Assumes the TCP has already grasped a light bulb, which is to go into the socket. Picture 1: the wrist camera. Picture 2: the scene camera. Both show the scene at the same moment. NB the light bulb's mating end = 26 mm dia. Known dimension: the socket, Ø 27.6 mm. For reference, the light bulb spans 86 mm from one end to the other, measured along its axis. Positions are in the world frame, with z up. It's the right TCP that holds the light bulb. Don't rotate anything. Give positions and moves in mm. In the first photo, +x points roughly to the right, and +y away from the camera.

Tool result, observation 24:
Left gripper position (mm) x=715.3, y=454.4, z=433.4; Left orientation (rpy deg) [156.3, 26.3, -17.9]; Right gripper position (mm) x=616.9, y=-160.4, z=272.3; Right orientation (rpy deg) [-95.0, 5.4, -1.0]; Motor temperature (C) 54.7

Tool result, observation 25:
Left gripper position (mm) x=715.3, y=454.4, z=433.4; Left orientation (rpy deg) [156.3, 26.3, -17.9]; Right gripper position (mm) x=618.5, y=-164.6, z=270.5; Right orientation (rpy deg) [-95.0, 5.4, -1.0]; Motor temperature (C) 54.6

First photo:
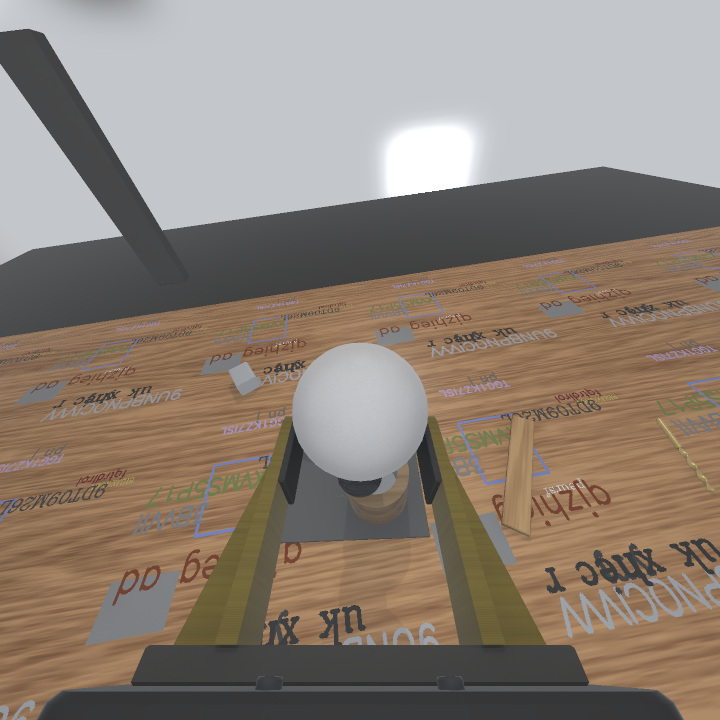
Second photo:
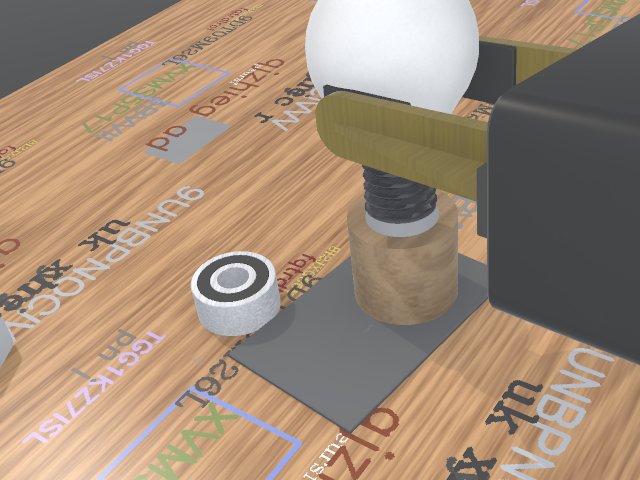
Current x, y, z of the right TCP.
x=618.5, y=-164.6, z=270.5
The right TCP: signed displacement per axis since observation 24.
x=1.6, y=-4.2, z=-1.8
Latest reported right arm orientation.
[-95.0, 5.4, -1.0]
